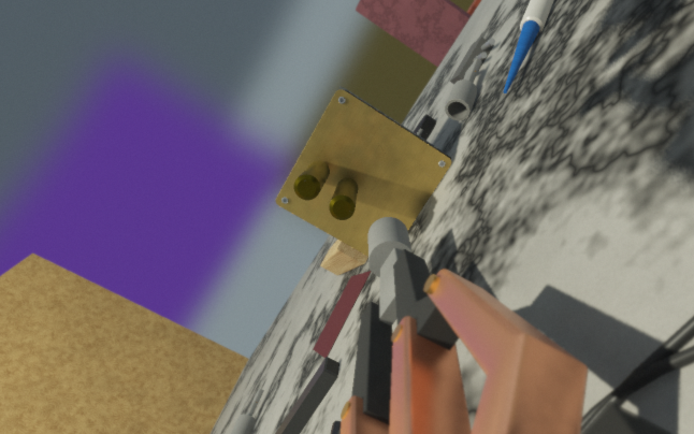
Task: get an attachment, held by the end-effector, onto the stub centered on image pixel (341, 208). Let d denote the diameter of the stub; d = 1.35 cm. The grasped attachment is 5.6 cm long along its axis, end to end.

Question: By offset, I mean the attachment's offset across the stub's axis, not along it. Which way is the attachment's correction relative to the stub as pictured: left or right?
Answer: Left
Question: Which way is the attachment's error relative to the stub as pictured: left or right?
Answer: Right
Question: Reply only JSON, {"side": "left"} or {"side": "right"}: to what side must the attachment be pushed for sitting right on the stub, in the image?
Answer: {"side": "left"}
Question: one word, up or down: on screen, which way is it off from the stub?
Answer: down
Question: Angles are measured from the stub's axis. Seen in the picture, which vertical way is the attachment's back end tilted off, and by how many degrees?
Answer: Down, 9°
